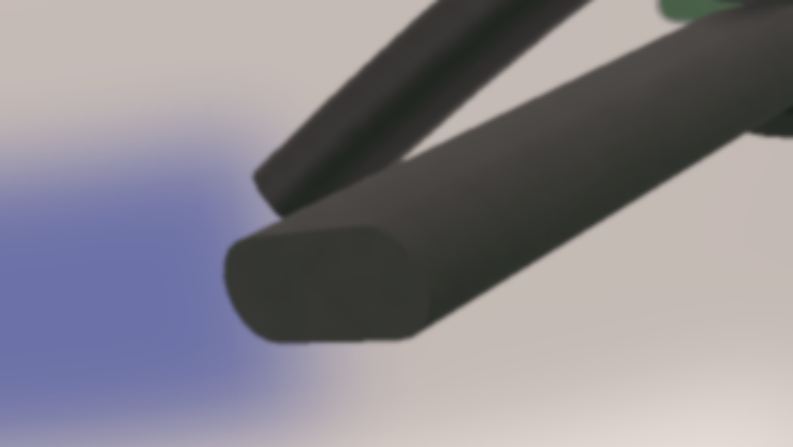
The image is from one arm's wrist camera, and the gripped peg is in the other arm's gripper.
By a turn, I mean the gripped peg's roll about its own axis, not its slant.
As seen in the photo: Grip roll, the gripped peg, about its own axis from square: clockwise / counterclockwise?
counterclockwise
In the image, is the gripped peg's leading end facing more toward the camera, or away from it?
toward
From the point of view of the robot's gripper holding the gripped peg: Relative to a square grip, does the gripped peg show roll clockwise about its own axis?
yes
